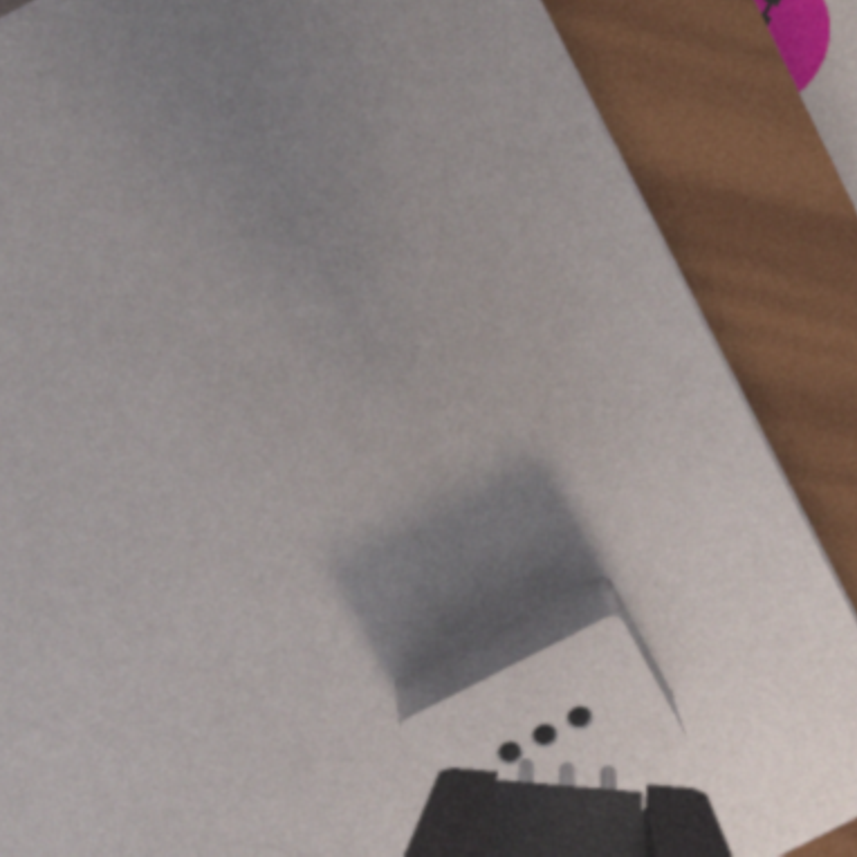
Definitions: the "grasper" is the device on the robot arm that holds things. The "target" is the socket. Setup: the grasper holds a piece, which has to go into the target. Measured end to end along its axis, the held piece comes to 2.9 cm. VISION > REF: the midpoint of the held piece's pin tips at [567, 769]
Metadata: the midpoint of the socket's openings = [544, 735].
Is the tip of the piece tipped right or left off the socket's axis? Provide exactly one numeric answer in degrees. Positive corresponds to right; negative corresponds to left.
+6
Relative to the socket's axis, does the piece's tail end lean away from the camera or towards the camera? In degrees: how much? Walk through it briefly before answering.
If it were straight, the piece would be seen about 30° from end-on
It's seen about 24° from end-on
Its tail end leans 30 - 24 = 6° towards the camera, so its tip points away from the camera
Answer: 6 degrees towards
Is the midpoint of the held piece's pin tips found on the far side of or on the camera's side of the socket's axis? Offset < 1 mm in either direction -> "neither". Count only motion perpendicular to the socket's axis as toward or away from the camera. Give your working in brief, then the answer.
Tip at [567, 769], socket at [544, 735]
Gap along the axis ≈ 7.9 mm
Pushed straight in, it lands at [552, 707]
Its miss has a component of 25.4 px towards the camera
Scale that way ≈ 13.77 px/mm
Offset = 25.4 / 13.77 = 1.8 mm
Answer: Camera's side
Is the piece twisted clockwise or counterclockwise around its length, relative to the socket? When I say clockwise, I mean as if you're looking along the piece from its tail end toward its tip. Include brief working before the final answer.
Across its tip, its midline runs from [518, 765] to [615, 773]
Matched to the socket, that would run from [524, 789] to [610, 749]
So it's rolled about 32° clockwise
Answer: Clockwise
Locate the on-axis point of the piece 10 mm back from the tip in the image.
[566, 842]
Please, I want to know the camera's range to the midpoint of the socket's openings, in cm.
16.5 cm
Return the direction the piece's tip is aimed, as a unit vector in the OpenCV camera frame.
[0.02, -0.19, 0.98]
